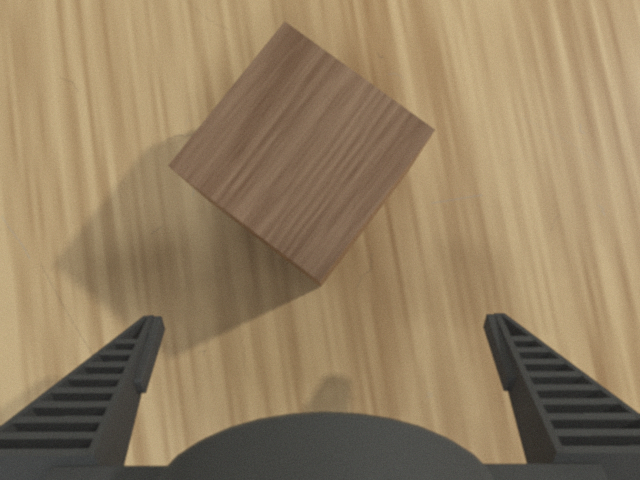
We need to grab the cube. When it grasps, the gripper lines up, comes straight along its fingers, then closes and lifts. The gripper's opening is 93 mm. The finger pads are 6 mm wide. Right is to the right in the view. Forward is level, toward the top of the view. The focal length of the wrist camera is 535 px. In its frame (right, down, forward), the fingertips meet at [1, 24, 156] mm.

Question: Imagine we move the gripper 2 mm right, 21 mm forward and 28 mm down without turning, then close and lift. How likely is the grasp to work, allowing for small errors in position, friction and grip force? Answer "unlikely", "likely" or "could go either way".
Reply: unlikely

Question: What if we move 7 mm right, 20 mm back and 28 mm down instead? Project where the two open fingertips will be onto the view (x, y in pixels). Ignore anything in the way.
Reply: [208, 378] and [483, 376]

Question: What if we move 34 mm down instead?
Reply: [192, 317] and [455, 315]

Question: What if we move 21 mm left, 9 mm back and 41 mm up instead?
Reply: [7, 373] and [444, 370]

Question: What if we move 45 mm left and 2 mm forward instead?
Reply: [9, 315] and [327, 313]

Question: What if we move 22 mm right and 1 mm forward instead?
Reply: [239, 318] and [560, 315]

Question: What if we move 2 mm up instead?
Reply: [162, 322] and [486, 320]
